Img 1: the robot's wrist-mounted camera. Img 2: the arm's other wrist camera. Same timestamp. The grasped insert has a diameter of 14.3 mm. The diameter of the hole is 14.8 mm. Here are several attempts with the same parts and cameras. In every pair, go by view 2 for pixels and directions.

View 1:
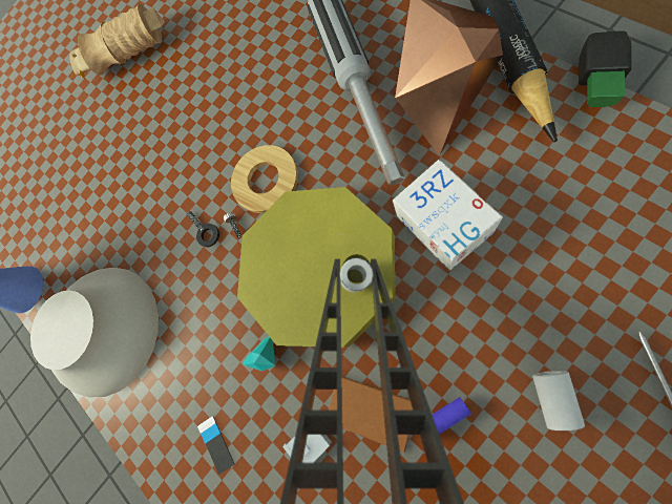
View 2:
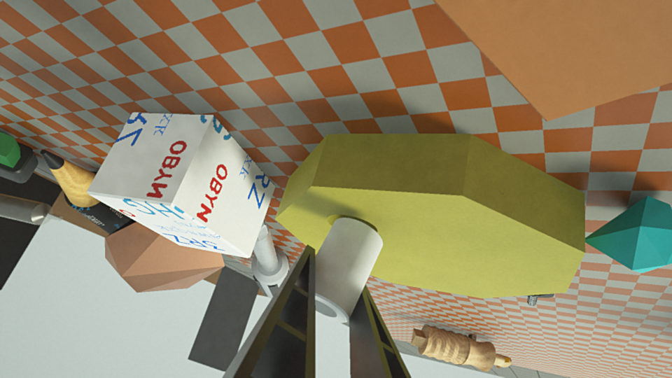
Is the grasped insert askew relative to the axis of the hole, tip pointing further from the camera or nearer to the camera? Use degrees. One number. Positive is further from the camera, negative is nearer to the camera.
9.9

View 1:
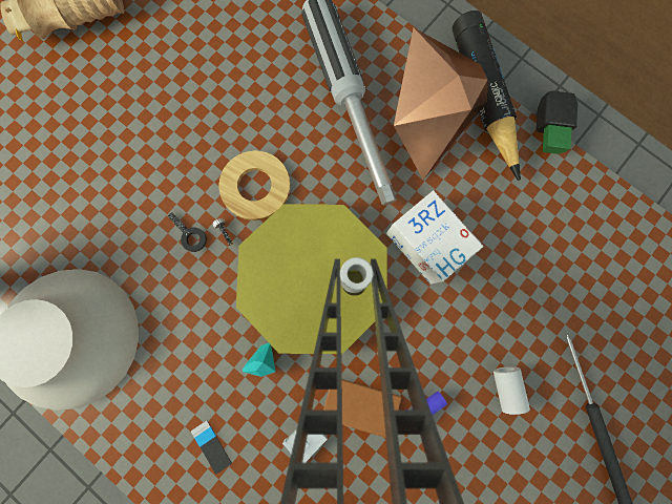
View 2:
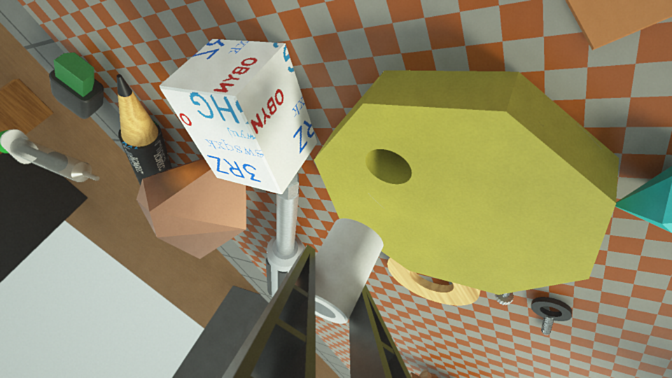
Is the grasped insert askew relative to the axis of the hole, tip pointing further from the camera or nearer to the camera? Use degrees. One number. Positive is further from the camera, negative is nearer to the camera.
-1.4
